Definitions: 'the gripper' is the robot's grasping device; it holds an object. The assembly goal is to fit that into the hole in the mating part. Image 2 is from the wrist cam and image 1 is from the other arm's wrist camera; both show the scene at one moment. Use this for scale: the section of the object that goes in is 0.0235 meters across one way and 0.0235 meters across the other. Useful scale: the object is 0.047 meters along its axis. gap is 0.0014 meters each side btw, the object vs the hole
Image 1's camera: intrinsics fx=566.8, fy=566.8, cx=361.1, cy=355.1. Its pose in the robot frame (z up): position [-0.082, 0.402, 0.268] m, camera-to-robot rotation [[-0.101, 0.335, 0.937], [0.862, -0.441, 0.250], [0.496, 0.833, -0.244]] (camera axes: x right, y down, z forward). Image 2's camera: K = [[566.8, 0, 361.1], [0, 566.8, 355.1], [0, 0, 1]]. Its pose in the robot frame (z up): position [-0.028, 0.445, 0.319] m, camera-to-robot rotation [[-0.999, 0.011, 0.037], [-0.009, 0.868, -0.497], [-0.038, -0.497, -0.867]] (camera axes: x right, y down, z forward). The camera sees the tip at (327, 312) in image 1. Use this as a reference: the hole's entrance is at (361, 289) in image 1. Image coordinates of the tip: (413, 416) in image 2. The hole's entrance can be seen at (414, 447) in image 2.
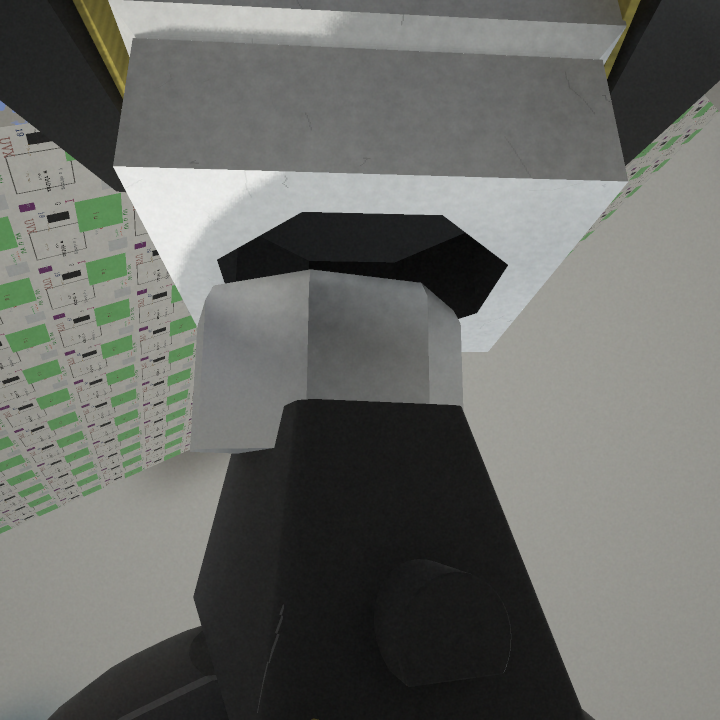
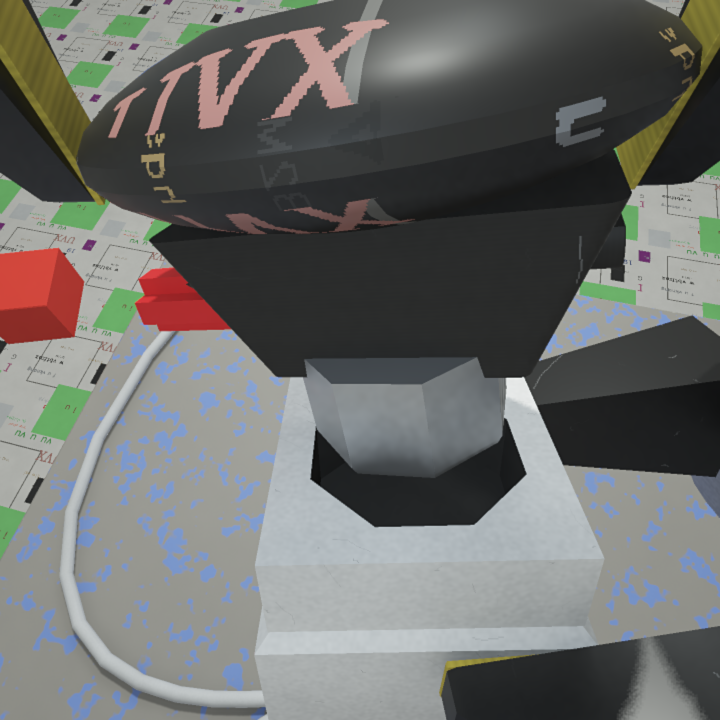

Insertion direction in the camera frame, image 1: [-0.02, -0.94, 0.33]
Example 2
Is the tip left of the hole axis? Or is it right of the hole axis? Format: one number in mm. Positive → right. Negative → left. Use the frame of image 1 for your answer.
-3.3
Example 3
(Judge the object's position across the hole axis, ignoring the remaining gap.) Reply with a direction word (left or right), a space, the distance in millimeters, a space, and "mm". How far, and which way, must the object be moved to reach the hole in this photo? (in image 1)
right 3.3 mm
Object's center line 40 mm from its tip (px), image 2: (359, 87)
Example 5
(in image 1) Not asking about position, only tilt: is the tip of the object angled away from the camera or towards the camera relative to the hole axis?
Towards
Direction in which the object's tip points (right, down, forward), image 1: [0.00, -0.98, 0.19]
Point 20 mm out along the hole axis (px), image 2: (418, 308)
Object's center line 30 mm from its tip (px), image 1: (322, 647)
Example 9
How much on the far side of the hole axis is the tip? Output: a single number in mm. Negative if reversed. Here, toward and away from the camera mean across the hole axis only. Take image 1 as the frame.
-0.2
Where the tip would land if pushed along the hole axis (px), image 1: (327, 288)
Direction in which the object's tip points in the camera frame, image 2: [0.18, 0.85, 0.50]
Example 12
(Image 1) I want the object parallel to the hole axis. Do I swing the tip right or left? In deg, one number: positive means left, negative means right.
1
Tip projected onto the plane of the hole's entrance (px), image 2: (413, 431)
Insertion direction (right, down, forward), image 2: [0.03, 0.85, 0.52]
